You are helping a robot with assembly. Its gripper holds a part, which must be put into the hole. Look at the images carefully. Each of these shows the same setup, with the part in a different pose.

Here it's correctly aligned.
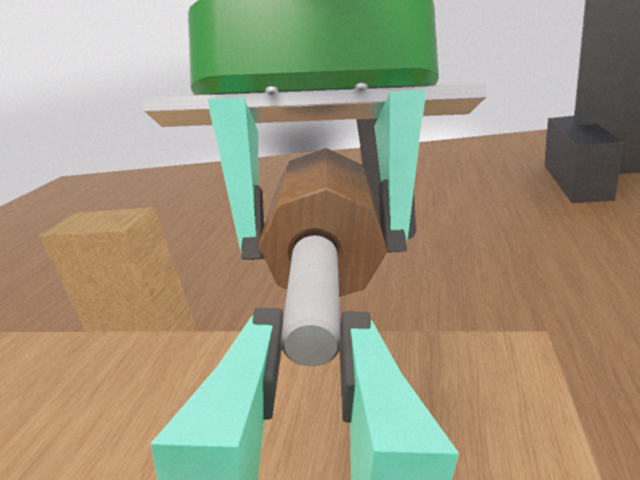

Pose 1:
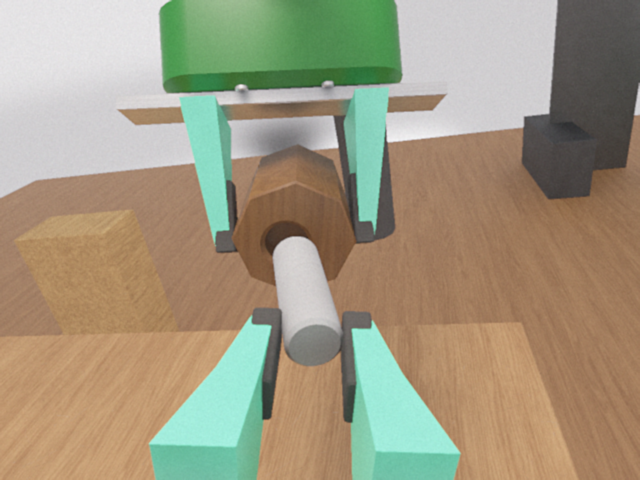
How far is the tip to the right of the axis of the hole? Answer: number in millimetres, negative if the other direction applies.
+3.6
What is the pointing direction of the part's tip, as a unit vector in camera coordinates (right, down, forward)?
[-0.17, -0.44, 0.88]

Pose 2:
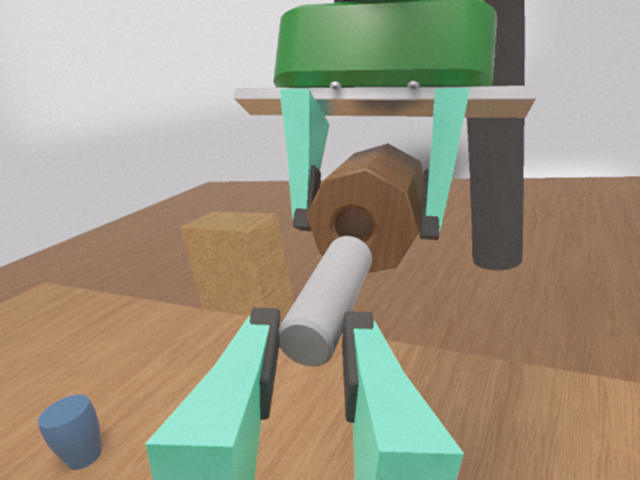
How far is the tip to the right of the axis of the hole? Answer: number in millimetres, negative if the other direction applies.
+5.5
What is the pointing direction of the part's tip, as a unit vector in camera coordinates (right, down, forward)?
[0.28, -0.44, 0.85]

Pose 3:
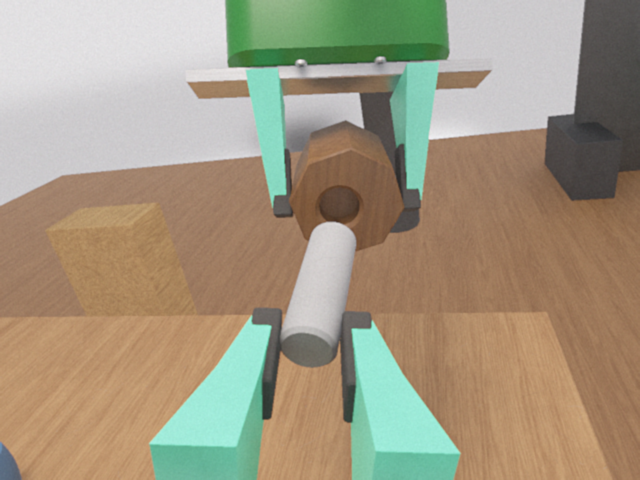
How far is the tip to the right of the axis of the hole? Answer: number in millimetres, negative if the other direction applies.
-3.0
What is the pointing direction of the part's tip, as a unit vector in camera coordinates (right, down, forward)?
[0.15, -0.58, 0.80]

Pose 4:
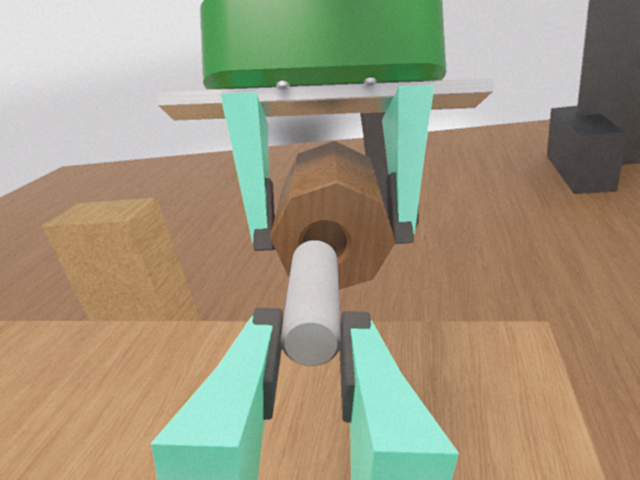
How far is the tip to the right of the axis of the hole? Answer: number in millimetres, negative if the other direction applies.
-3.7
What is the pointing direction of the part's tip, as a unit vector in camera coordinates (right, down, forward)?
[-0.01, -0.40, 0.92]

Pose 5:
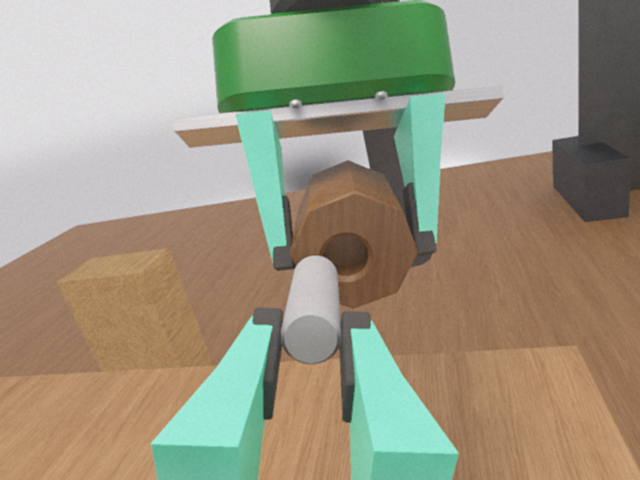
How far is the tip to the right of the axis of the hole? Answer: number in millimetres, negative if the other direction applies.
-11.8
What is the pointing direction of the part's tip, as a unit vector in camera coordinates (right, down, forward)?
[0.00, -0.25, 0.97]

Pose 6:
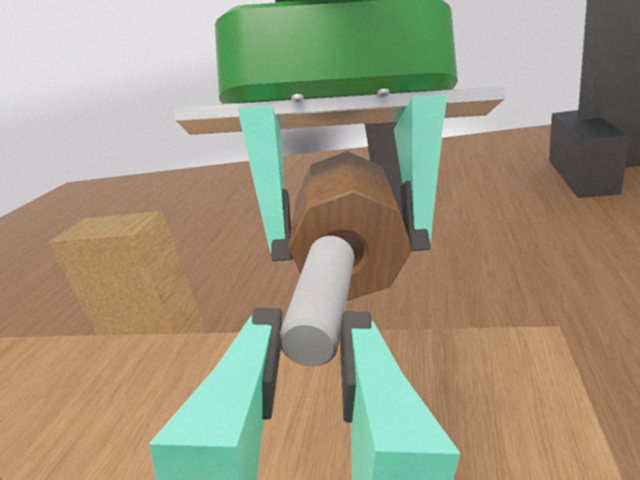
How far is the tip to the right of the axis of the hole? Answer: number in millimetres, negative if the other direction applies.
-4.1
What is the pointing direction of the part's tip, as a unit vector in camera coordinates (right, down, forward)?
[0.13, -0.44, 0.89]

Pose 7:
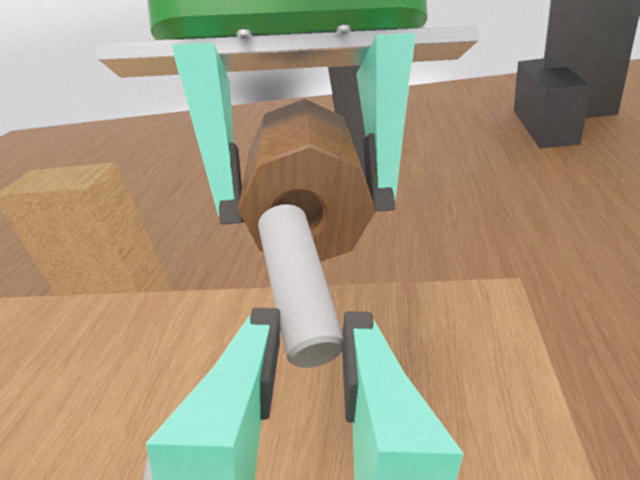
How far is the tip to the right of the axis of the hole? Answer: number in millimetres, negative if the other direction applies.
-6.1
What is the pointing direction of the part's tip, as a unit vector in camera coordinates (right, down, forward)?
[-0.25, -0.74, 0.63]
